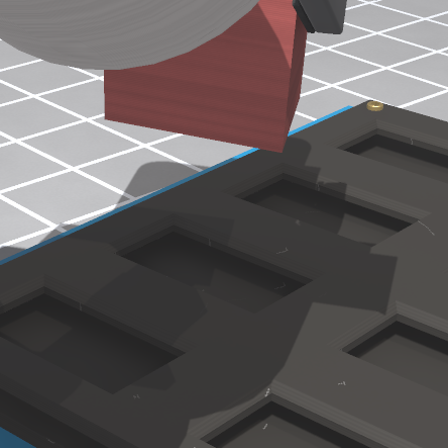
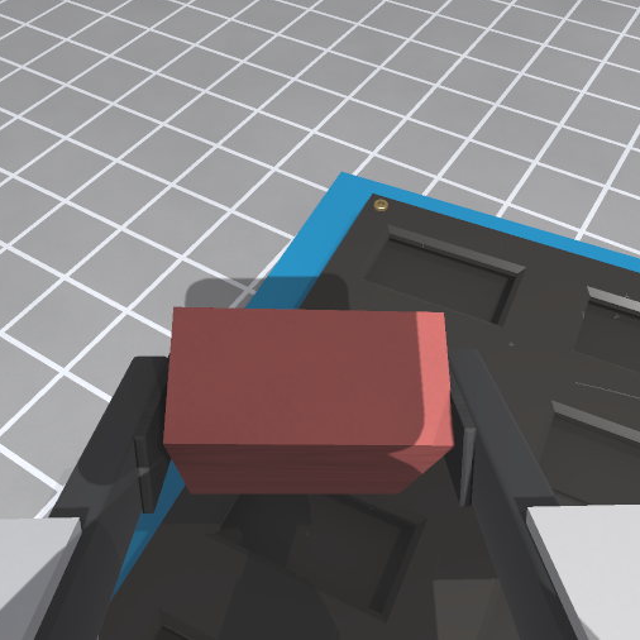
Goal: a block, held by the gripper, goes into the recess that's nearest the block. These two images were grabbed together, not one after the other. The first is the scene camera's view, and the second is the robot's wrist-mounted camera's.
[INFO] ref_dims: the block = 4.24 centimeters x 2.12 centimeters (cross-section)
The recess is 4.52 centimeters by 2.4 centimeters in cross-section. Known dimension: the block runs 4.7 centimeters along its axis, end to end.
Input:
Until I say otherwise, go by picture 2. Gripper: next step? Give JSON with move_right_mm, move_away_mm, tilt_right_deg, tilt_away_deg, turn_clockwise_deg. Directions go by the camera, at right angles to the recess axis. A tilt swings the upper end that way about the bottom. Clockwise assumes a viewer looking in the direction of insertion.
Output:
{"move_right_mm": 3.6, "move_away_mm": -1.7, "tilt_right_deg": -4, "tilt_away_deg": 17, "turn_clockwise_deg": 27}
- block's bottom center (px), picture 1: [202, 108]
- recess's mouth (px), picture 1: [211, 260]
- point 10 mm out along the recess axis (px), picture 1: [212, 223]
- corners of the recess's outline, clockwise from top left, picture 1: [111, 247], [173, 218], [314, 273], [253, 307]
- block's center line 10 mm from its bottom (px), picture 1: [204, 74]
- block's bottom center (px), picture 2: [295, 442]
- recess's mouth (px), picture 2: [315, 525]
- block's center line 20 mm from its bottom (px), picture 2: [300, 418]
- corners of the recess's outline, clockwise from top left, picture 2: [259, 452], [417, 521], [381, 611], [213, 530]
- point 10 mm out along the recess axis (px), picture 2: [315, 508]
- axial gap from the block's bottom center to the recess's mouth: 38.9 mm
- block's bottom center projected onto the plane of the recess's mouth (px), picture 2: [301, 520]
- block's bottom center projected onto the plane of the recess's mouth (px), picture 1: [198, 255]
